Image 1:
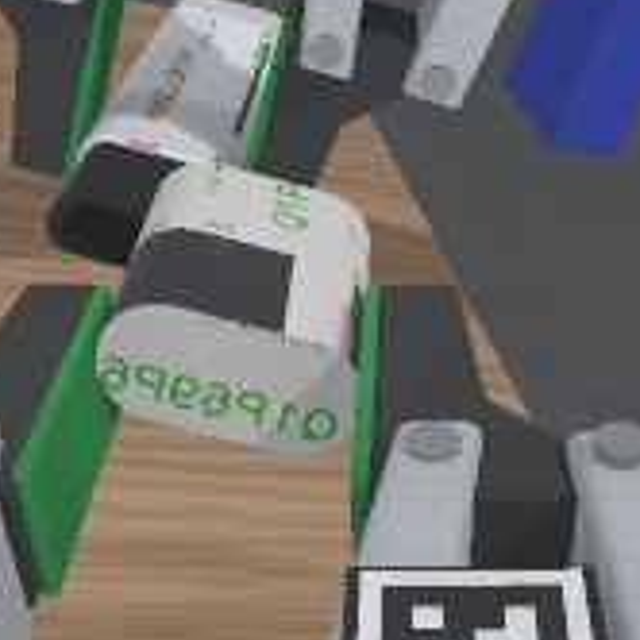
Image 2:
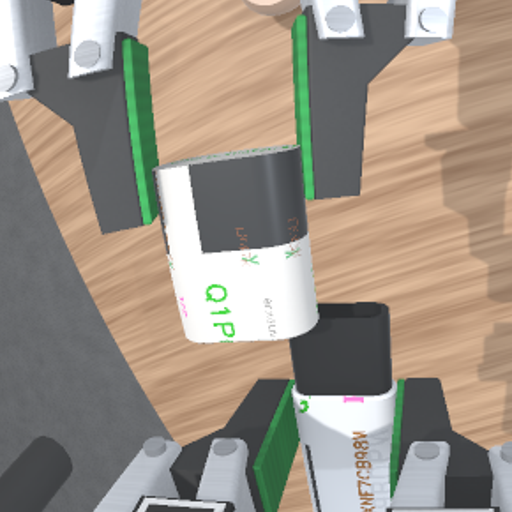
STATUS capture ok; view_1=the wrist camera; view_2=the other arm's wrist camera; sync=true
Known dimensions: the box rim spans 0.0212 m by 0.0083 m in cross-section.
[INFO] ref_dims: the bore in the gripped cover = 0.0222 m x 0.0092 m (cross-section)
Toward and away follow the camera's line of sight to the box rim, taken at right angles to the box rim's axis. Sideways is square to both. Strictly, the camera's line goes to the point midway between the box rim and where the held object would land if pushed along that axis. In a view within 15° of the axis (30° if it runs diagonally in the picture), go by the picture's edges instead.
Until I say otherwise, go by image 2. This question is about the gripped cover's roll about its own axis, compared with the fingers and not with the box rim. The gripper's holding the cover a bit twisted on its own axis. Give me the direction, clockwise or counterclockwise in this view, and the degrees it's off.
Clockwise, 17.5°

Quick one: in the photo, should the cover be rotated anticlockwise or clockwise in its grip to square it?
It should be rotated anticlockwise in its grip.

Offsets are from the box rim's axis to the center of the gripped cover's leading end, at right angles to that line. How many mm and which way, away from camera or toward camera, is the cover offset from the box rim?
2.4 mm toward the camera.

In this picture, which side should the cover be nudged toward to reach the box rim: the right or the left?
It should be nudged toward the right.

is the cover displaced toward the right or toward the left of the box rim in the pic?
toward the left

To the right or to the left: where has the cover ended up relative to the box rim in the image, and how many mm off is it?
To the left, 17.4 mm
